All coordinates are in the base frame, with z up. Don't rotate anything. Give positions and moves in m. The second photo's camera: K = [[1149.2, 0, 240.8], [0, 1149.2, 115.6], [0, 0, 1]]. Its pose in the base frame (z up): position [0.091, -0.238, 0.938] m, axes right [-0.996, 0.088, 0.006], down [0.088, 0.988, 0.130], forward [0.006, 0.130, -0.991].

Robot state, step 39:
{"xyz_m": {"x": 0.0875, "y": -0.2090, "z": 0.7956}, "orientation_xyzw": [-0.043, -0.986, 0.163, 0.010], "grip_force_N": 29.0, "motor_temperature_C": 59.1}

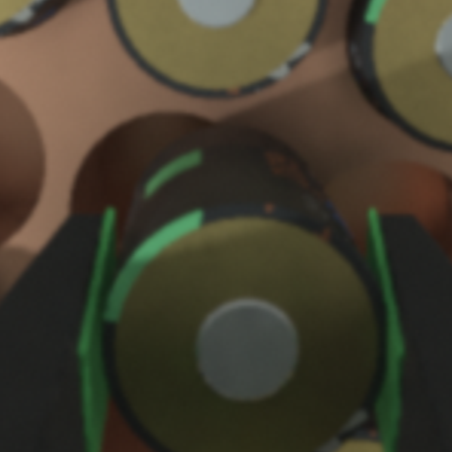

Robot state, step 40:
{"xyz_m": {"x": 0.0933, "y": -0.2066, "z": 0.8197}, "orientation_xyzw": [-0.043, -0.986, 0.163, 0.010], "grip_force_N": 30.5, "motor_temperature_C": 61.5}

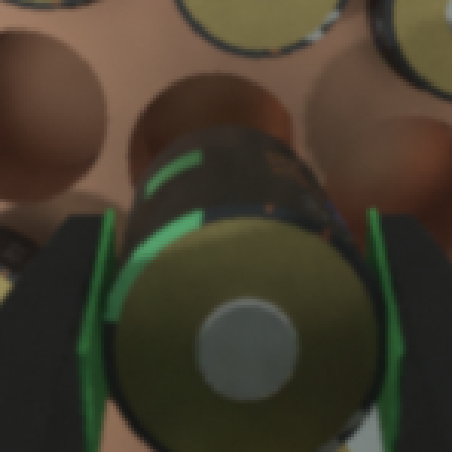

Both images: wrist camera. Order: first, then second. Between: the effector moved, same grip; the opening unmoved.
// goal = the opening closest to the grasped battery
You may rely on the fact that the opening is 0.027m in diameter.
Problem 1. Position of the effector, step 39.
{"x": 0.0875, "y": -0.2090, "z": 0.7956}
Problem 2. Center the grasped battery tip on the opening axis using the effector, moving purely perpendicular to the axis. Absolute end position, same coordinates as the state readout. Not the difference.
{"x": 0.0951, "y": -0.2107, "z": 0.8197}
